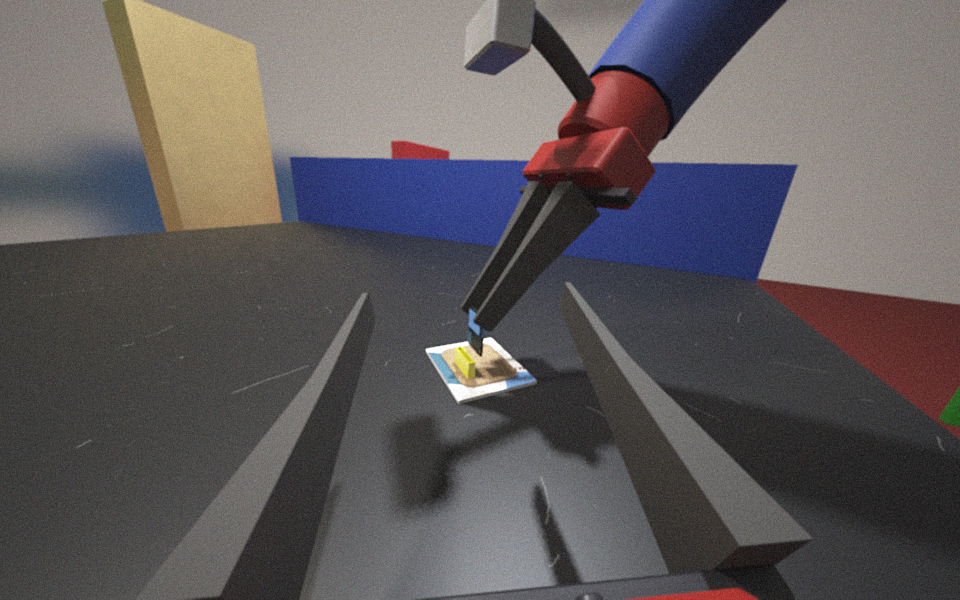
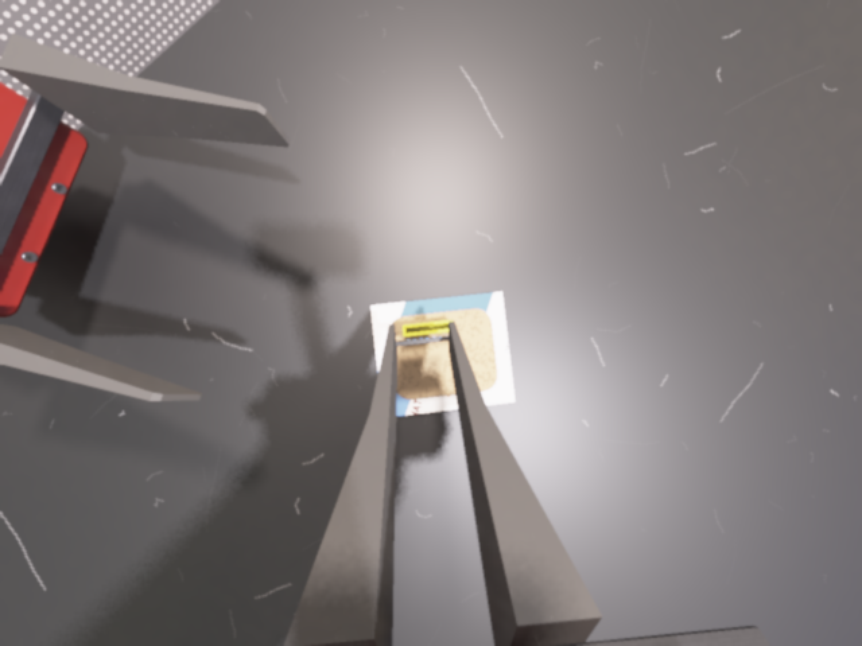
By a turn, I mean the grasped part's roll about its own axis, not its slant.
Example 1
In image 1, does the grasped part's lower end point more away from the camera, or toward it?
Away
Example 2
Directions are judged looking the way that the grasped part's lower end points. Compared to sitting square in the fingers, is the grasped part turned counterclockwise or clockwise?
Counterclockwise
